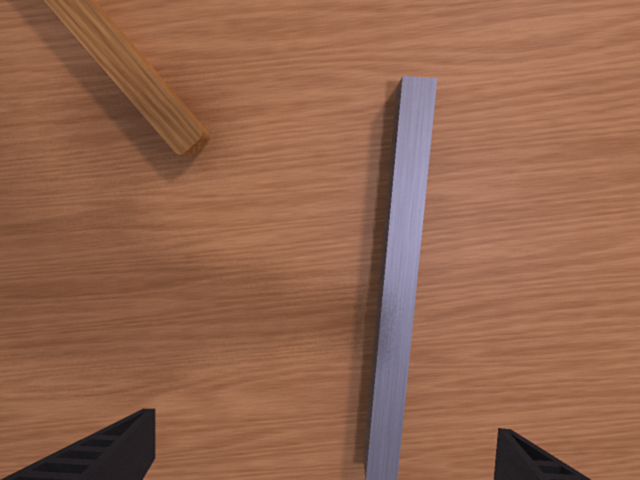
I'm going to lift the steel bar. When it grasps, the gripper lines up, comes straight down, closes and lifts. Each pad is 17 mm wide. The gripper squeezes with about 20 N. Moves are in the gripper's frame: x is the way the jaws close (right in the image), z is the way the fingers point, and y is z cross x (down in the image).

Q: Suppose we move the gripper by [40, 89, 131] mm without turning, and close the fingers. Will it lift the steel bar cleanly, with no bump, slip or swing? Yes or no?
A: No

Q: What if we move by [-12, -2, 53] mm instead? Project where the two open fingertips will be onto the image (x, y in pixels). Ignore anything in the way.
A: [176, 361] and [423, 374]
